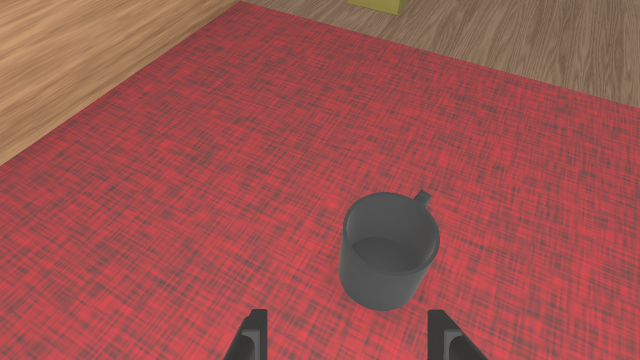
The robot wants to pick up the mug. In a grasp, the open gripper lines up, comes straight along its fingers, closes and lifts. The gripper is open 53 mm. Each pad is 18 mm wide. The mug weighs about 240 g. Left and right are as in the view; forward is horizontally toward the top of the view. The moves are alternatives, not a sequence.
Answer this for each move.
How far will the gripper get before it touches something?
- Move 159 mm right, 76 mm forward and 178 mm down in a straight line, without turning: All the way
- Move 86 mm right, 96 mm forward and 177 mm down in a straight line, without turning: About 196 mm
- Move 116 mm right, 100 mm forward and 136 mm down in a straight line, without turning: All the way
